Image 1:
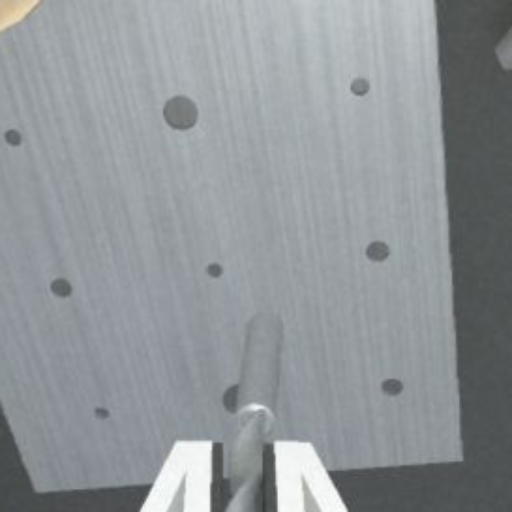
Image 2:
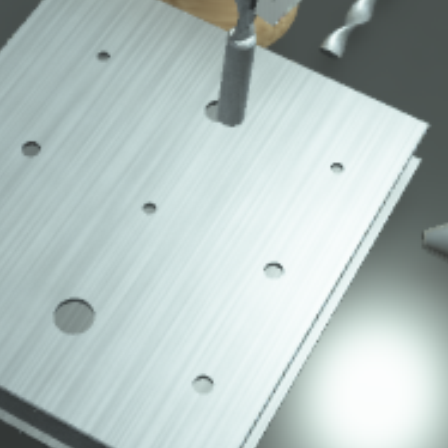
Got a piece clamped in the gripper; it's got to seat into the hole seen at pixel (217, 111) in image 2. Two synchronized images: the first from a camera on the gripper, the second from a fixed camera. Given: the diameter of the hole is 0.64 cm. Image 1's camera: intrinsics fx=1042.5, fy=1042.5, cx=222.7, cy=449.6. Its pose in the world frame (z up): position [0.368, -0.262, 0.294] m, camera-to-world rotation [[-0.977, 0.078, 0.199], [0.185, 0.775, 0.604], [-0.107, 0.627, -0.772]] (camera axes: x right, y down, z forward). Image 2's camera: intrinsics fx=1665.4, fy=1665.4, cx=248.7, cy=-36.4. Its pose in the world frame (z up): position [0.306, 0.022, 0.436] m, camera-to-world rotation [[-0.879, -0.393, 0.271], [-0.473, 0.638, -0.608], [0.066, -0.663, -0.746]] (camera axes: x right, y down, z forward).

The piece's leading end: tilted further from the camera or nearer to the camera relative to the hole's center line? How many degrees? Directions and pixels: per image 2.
0°
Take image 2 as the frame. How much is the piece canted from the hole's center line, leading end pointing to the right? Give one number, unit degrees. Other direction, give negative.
-2
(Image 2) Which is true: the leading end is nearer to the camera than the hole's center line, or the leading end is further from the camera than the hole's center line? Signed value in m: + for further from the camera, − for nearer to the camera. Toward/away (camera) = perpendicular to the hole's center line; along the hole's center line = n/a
-0.0281
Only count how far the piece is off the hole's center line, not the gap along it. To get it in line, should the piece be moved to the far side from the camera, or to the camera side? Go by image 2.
To the far side from the camera, 28.1 mm.
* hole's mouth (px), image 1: [180, 113]
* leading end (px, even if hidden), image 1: [265, 325]
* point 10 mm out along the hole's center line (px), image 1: [172, 134]
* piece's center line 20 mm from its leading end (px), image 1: [257, 394]
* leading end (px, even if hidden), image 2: [230, 116]
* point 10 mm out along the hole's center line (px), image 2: [219, 86]
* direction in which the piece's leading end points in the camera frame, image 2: [-0.09, 0.67, 0.74]
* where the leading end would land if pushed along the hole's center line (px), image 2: [221, 210]
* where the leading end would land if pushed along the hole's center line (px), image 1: [279, 225]
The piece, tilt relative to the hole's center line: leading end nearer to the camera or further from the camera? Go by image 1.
further
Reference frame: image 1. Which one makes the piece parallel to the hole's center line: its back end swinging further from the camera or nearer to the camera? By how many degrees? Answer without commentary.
2° further
